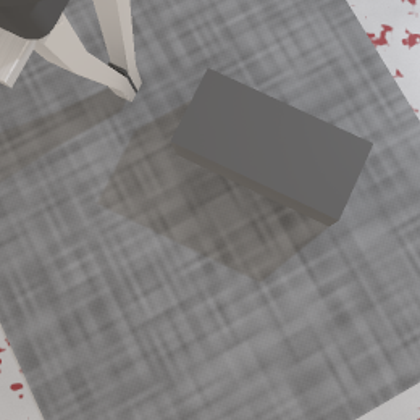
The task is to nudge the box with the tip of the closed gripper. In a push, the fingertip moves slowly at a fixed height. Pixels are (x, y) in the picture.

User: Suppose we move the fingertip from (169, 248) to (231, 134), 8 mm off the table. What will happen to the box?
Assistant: It slides, and turns clockwise by about 30° (seen from above).
